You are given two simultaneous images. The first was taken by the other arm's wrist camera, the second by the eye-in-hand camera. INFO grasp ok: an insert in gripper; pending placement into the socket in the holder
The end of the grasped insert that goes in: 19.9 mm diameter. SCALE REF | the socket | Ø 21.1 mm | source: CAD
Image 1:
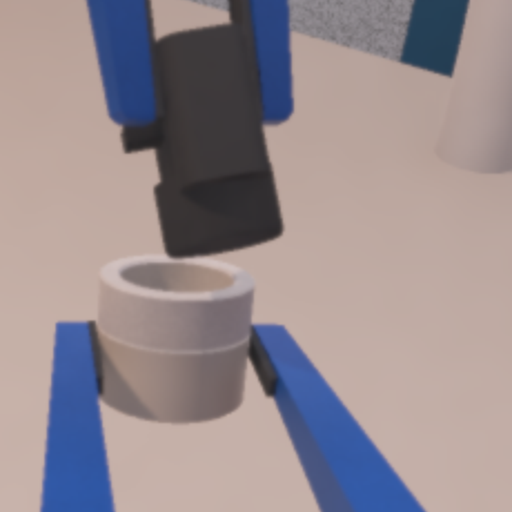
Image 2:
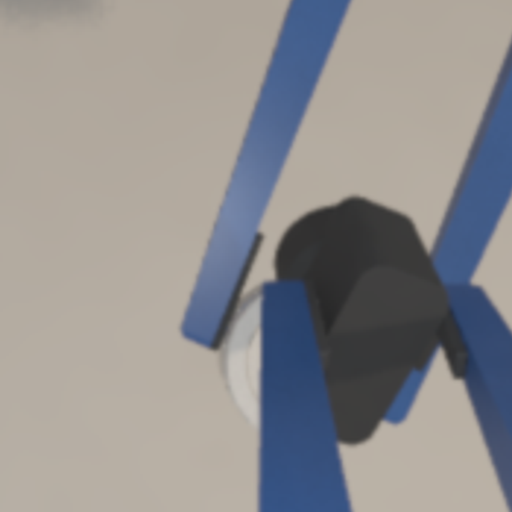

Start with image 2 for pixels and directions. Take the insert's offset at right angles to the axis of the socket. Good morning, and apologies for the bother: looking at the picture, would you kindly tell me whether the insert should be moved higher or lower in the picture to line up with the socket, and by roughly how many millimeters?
Lower, by 18 mm
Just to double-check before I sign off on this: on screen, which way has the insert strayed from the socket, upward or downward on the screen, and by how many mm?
Upward, 18 mm
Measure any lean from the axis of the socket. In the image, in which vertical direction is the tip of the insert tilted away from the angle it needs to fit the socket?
Up
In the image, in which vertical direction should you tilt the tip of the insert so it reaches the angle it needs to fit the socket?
Down
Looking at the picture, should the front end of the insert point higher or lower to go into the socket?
lower
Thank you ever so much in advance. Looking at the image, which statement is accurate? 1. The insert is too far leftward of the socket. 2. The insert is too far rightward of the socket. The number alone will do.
2
